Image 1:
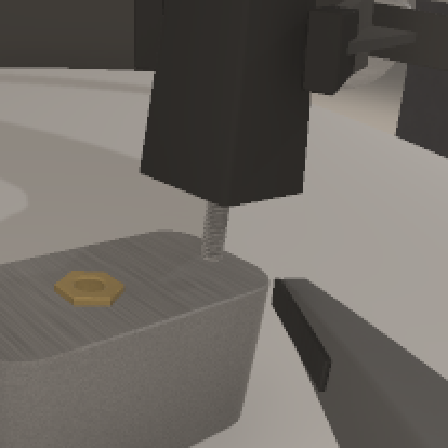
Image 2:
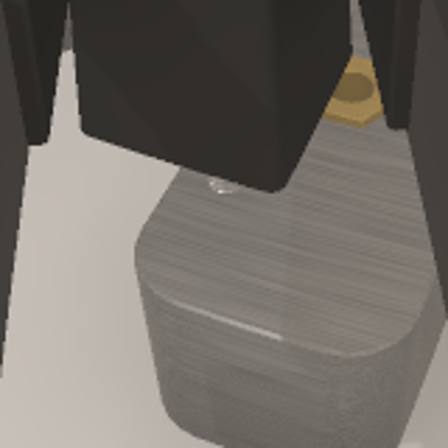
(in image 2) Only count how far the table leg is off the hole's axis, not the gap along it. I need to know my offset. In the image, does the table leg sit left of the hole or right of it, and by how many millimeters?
Left of it, 20.4 mm

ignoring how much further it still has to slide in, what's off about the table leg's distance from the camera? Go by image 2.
it's too close
